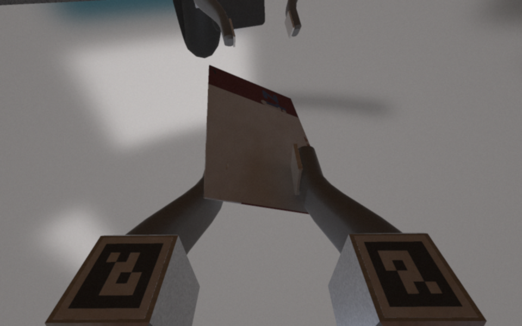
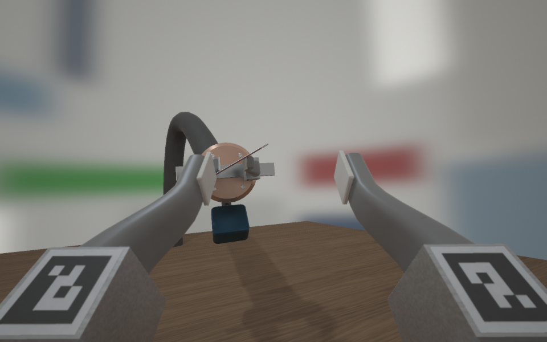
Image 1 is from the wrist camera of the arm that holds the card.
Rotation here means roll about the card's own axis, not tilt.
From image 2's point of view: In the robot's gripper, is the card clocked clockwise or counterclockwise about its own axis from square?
counterclockwise
